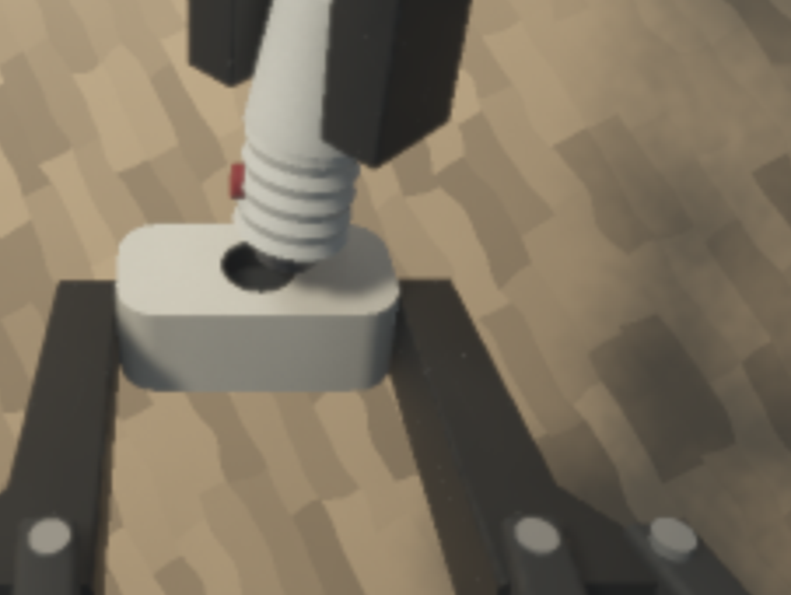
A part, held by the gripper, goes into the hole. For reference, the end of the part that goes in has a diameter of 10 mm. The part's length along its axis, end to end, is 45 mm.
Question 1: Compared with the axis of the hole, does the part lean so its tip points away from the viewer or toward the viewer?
toward

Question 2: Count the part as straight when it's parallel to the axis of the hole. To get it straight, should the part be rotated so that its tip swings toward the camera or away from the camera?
Away from the camera

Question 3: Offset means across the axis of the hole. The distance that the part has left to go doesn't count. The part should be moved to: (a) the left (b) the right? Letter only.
a

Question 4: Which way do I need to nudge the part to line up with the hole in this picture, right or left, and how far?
Left, 4.2 mm

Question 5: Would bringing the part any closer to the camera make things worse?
Yes
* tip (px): (285,254)
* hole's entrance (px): (258,265)
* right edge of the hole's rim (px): (292,268)
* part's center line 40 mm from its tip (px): (323,16)
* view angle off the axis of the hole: 47.8 degrees
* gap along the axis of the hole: 5.4 mm
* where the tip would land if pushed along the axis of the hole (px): (284,281)
